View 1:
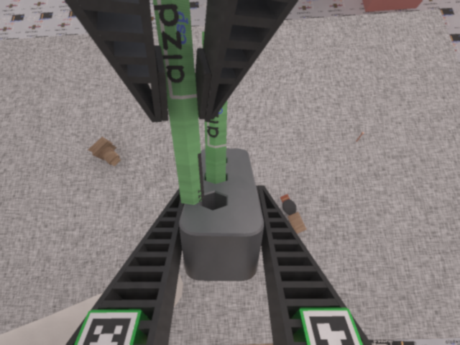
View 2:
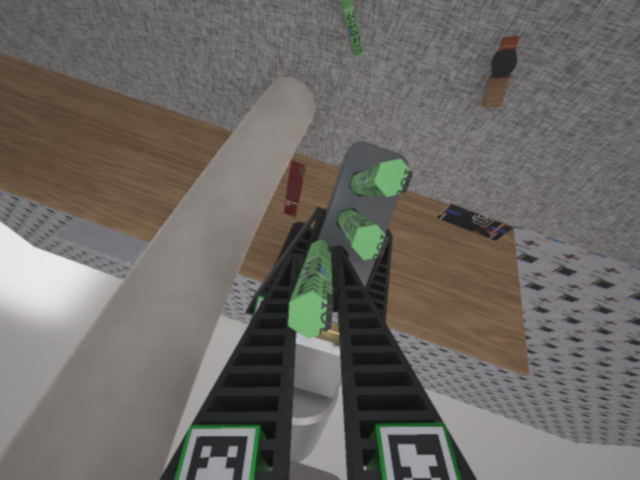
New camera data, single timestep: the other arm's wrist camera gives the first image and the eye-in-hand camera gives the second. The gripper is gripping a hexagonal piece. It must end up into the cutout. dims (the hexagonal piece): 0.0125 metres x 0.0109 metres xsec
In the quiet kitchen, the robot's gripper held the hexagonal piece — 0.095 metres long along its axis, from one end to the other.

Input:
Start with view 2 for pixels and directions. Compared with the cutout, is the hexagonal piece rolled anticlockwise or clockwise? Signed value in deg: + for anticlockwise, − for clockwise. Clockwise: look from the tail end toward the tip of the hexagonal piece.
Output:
+14

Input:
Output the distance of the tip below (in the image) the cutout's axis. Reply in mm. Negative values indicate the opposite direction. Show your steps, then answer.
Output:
Tip at (320, 249), cutout at (337, 257)
Gap along the axis ≈ 0.4 mm
Pushed straight in, it lands at (320, 249)
Its miss has a component of 7.3 px toward the top of the picture
Scale that way ≈ 1.69 px/mm
Offset = 7.3 / 1.69 = 4.3 mm
=> -4.3

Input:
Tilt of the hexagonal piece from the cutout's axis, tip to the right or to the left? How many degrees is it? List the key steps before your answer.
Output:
Tip at (320, 249)
50 mm back along its center line: (317, 271)
If it were straight, that would be at (320, 275)
The difference has a component of 3.4 px to the left
At about 2.47 px/mm, that's 3.4 / 2.47 = 1.4 mm
Its tail end leans asin(1.4 / 50) = 2° that way, so its tip points to the right
=> 2° right

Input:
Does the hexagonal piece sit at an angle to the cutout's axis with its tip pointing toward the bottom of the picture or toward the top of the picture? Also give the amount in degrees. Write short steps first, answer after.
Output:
Tip at (320, 249)
50 mm back along its center line: (317, 271)
If it were straight, that would be at (320, 275)
The difference has a component of 3.5 px toward the top of the picture
At about 2.38 px/mm, that's 3.5 / 2.38 = 1.5 mm
Its tail end leans asin(1.5 / 50) = 2° that way, so its tip points toward the bottom of the picture
=> 2° down
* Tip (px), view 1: (192, 197)
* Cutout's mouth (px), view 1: (213, 199)
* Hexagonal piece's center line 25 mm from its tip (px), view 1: (187, 148)
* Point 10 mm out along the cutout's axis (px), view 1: (213, 182)
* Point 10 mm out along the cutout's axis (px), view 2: (338, 261)
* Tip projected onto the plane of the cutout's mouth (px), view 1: (192, 197)

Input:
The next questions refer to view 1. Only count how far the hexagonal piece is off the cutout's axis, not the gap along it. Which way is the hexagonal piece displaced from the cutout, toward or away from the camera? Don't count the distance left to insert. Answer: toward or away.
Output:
away

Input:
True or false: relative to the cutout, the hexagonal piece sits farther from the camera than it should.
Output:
True
